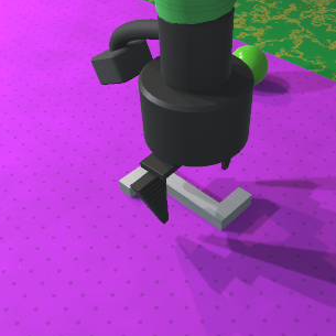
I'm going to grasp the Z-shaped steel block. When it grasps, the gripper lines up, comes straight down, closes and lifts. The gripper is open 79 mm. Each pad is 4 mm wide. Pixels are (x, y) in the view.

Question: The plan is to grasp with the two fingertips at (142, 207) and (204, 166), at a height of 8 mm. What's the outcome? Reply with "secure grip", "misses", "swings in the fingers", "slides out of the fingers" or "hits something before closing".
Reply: secure grip
